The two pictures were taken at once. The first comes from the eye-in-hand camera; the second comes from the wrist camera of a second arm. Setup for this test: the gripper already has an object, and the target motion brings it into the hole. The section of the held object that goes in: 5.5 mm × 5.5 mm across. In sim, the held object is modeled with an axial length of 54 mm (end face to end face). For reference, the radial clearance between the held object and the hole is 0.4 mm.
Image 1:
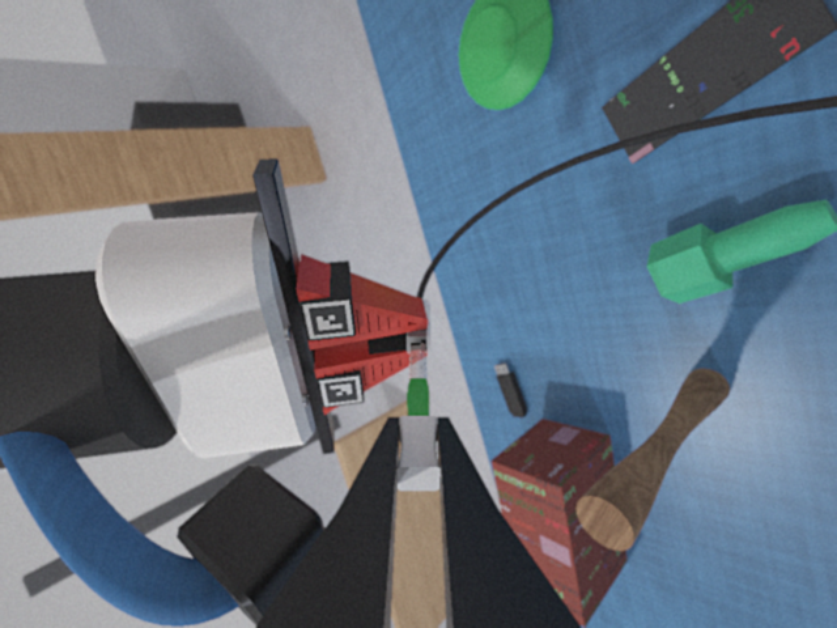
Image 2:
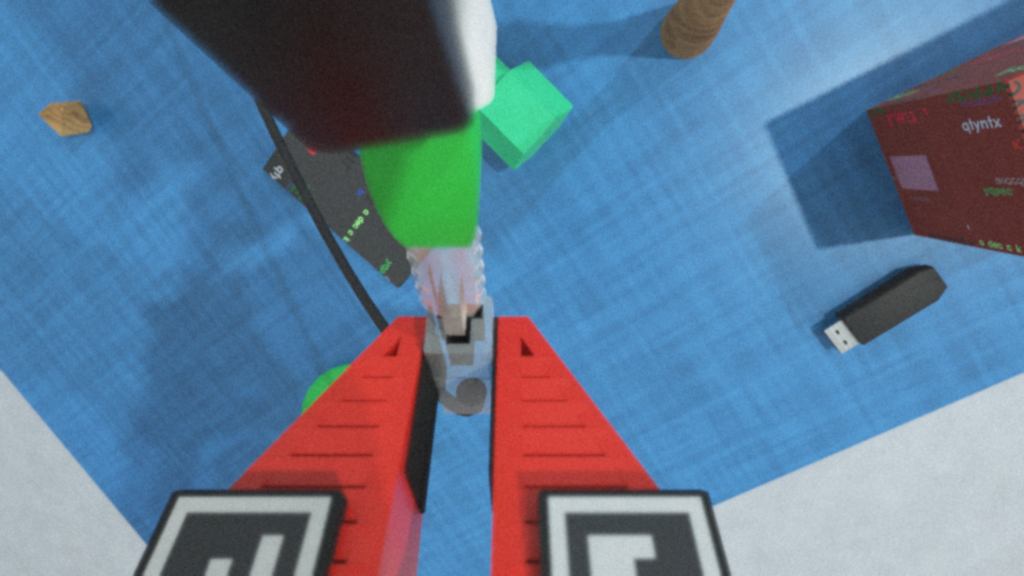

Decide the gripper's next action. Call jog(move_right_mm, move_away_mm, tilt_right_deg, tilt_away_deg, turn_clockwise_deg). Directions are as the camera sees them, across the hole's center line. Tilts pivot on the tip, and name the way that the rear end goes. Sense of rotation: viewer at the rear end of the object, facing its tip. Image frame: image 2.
jog(0.2, 0.2, 0, 0, 0)
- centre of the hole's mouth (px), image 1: (418, 345)
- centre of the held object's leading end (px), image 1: (418, 346)
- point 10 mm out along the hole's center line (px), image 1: (418, 364)
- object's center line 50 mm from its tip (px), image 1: (418, 466)
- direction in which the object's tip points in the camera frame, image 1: [0.00, -0.62, 0.79]
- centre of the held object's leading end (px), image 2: (457, 322)
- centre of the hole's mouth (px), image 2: (459, 323)
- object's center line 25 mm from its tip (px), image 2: (432, 183)
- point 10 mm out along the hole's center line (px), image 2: (451, 281)
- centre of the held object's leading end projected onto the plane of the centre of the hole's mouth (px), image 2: (458, 325)
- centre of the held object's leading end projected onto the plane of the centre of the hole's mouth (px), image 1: (418, 345)
